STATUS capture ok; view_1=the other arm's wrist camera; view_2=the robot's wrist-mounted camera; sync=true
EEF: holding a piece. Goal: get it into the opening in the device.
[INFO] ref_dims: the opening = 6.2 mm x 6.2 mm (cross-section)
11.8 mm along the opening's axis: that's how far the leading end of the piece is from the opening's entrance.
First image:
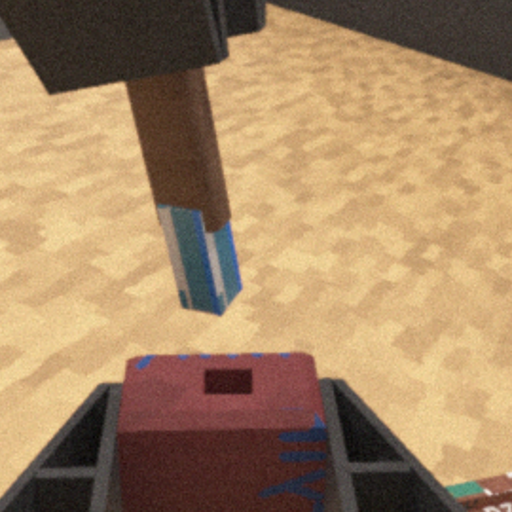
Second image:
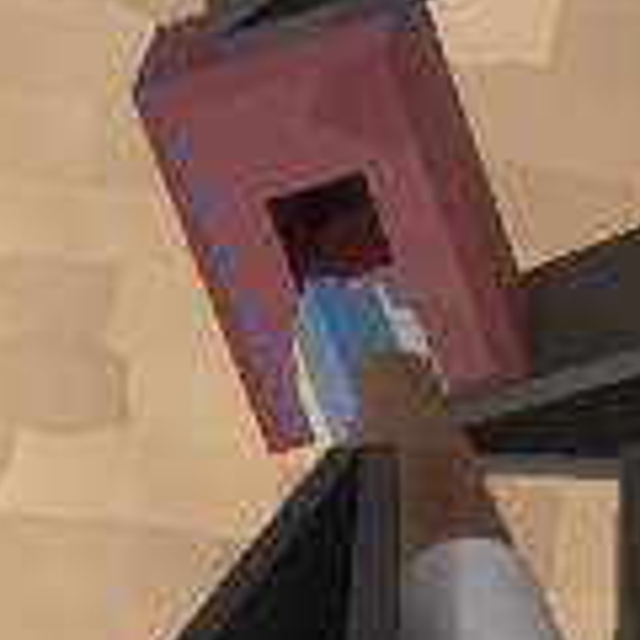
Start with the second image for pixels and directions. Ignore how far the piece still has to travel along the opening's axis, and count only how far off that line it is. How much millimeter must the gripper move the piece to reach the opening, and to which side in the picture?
1.6 mm to the left

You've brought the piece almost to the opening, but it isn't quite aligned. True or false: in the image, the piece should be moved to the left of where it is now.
True

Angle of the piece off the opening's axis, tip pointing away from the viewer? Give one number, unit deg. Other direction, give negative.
-3.0

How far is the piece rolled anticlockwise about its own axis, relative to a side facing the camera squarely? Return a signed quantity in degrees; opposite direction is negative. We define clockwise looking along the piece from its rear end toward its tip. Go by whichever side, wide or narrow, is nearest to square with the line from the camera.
-30.6

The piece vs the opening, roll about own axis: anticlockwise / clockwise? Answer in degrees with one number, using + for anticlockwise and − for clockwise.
-29.7

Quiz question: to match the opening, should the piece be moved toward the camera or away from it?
Toward it

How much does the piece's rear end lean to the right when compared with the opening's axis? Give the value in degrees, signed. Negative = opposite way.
+13.6

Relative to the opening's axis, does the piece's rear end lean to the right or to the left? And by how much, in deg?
right, 13.6°
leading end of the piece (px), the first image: (212, 299)
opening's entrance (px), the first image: (228, 381)
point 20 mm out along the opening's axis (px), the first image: (225, 232)
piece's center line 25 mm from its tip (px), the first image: (171, 109)
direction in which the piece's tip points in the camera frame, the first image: [0.17, 0.76, 0.63]
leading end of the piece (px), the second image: (344, 324)
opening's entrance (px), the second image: (330, 232)
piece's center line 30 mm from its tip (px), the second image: (456, 598)
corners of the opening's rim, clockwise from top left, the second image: (264, 201), (362, 170), (396, 264), (298, 293)
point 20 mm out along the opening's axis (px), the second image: (310, 357)
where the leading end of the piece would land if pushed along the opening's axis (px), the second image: (354, 253)
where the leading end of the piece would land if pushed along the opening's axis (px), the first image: (214, 385)

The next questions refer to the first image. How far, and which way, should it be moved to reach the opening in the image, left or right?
1.7 mm right

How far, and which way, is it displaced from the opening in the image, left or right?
1.7 mm left

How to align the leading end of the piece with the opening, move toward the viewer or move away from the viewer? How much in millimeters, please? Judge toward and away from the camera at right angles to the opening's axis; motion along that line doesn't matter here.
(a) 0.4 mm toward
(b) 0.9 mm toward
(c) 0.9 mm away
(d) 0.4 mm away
c
